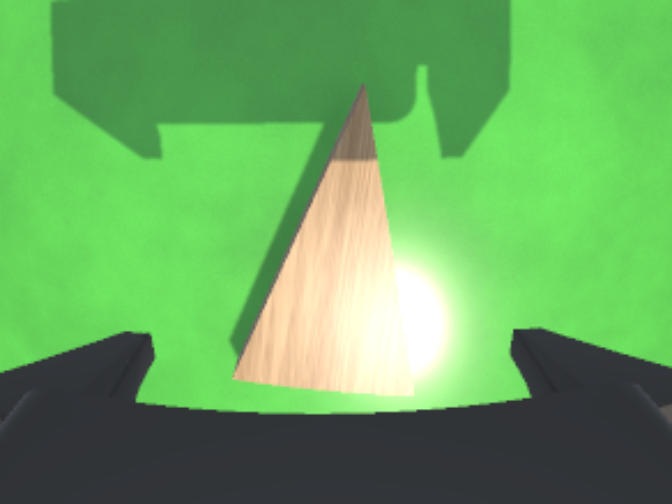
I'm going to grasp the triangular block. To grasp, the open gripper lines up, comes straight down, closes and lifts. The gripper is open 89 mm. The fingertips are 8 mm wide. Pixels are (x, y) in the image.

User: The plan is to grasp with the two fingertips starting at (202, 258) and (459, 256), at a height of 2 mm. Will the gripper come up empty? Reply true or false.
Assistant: false
